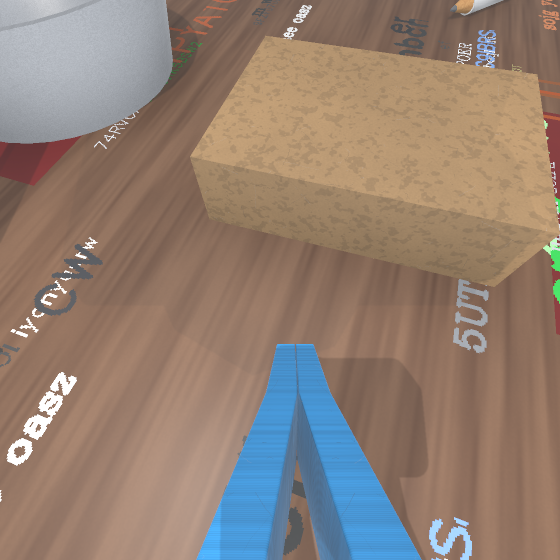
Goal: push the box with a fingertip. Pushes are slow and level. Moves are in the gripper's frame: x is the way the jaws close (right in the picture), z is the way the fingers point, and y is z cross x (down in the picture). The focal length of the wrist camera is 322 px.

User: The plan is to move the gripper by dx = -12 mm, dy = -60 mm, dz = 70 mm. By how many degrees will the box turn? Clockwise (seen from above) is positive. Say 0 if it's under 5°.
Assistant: 18
